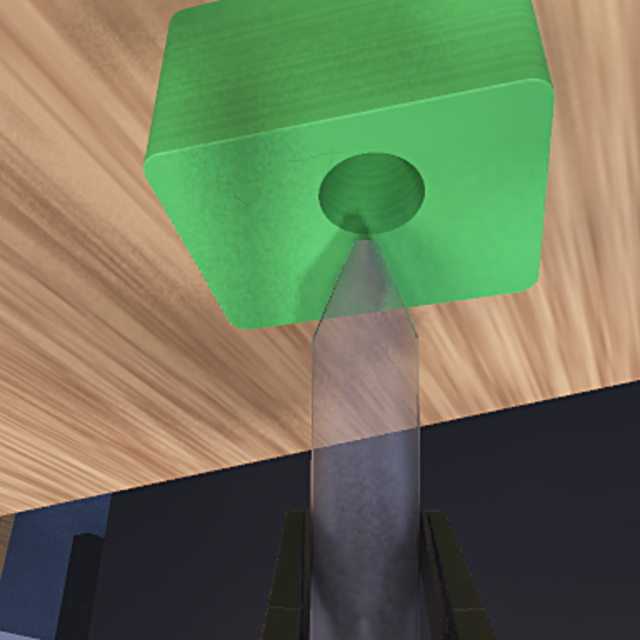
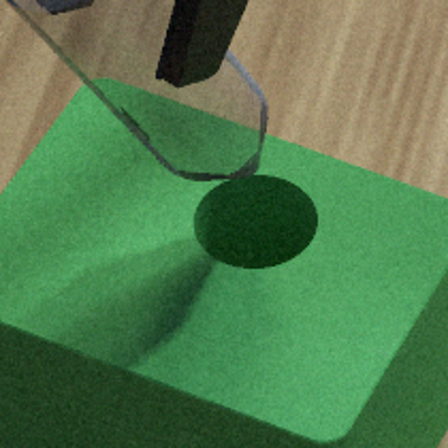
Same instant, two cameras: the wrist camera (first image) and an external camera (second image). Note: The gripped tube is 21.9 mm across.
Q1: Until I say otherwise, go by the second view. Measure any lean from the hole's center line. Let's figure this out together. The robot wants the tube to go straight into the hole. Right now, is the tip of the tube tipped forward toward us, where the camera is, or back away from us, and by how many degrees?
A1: Back away from us, 18 degrees.

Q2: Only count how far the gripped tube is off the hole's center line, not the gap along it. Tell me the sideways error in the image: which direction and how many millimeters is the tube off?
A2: Left, 1 mm

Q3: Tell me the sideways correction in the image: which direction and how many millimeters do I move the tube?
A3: Right, 1 mm

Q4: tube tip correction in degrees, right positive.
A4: -17

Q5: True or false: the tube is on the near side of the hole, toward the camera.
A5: False
